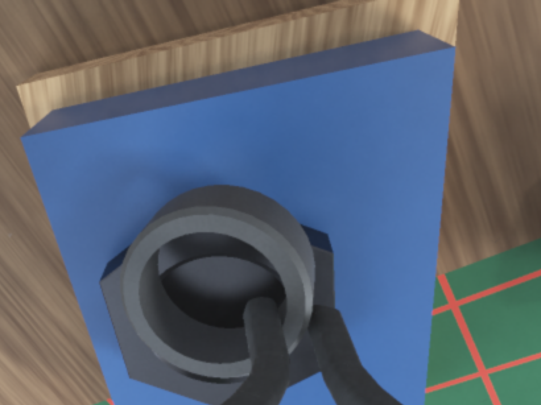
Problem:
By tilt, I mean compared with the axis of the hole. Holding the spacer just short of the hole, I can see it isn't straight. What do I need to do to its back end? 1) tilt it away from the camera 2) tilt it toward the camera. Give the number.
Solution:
1
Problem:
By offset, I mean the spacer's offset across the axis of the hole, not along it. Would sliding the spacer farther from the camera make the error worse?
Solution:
No
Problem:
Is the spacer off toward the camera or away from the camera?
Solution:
toward the camera
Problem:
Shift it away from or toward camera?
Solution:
Away
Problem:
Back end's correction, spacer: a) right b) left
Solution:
a
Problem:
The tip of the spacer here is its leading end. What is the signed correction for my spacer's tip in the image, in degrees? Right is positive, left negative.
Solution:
-9°
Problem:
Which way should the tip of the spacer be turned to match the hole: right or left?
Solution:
Left
